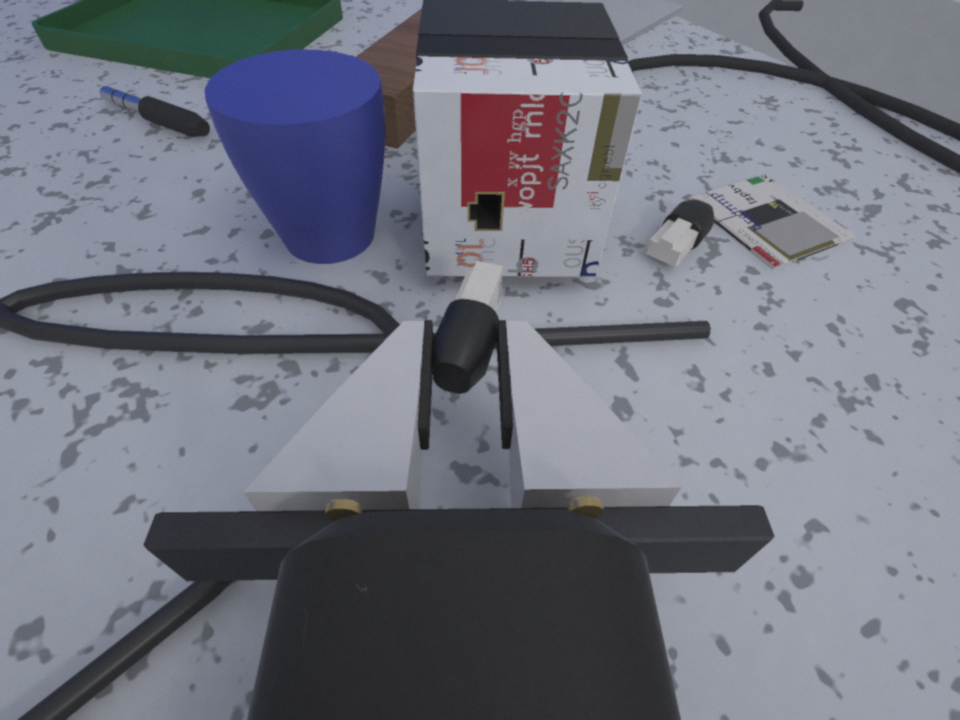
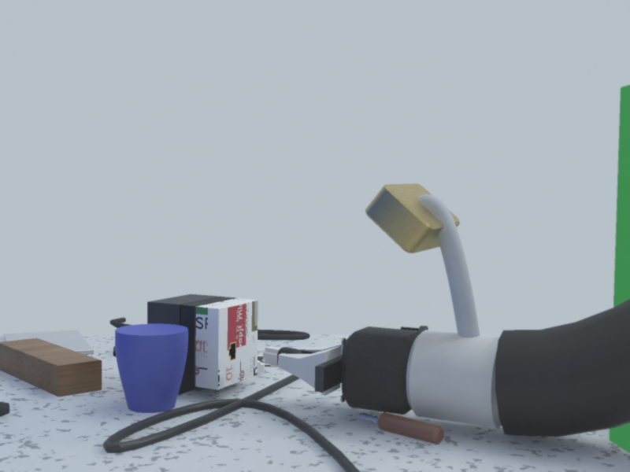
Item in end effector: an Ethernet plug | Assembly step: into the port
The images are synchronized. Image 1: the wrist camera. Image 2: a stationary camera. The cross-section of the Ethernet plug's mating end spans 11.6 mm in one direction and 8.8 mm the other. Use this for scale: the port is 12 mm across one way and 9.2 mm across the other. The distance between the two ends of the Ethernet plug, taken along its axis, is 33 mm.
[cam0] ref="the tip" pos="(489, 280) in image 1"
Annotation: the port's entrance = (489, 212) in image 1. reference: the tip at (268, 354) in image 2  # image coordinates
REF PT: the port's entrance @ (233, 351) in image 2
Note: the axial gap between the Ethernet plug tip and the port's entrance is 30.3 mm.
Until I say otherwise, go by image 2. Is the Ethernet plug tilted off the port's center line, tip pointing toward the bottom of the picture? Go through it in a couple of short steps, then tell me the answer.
Tip at (268, 354)
10 mm back along its center line: (278, 356)
If it were straight, that would be at (280, 356)
The difference has a component of 0.8 px toward the bottom of the picture
At about 1.41 px/mm, that's 0.8 / 1.41 = 0.6 mm
Its rear end leans asin(0.6 / 10) = 3° that way, so its tip points toward the top of the picture
Answer: No
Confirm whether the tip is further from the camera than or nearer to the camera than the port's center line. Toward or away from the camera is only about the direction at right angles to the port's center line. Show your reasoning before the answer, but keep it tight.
Image 2: tip at (268, 354), port at (233, 351)
Image 1: tip at (489, 280), port at (489, 212)
Let g be the gap along the axis, d the offset away from image 2's camera, and s the offset downward in image 2
s ≈ -0.4 mm
In image 2 it looks 25.4 mm out along the axis: 0.86 g + 0.52 d = 25.4
In image 1 it looks -0.9 mm across the axis (right is positive): 0.95 d - 0.3 s = -0.9
Solving: g = 30.2 mm, d = -1.1 mm
Answer: Nearer
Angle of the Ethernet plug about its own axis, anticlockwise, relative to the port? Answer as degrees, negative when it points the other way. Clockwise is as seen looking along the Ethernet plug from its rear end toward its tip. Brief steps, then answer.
Across its tip, its midline runs from (268, 362) to (268, 346)
Matched to the port, that would run from (268, 362) to (268, 346)
So it's rolled about 0°
Answer: 0
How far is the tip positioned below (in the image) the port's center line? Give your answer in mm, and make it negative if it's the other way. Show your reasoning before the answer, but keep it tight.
Tip at (268, 354), port at (233, 351)
Gap along the axis ≈ 30.3 mm
Pushed straight in, it lands at (232, 350)
Its miss has a component of 0.6 px toward the top of the picture
Scale that way ≈ 1.36 px/mm
Offset = 0.6 / 1.36 = 0.4 mm
Answer: -0.4
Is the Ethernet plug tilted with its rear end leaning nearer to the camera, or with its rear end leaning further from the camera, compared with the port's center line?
Nearer
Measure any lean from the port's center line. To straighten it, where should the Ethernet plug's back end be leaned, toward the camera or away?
It should be leaned away from the camera.
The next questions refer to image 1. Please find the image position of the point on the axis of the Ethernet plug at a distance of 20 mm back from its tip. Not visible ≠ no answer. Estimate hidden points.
(467, 336)
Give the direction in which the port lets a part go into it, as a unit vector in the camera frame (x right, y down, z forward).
[-0.02, -0.77, 0.64]
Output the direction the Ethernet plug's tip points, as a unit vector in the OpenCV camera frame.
[0.25, -0.73, 0.63]
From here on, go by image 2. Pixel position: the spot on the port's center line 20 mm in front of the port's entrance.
(256, 353)
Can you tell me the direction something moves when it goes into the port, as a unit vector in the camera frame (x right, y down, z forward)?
[-0.89, -0.03, 0.45]
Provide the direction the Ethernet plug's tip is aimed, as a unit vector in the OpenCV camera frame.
[-0.74, -0.04, 0.68]
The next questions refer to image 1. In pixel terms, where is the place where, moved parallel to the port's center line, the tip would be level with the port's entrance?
(486, 210)
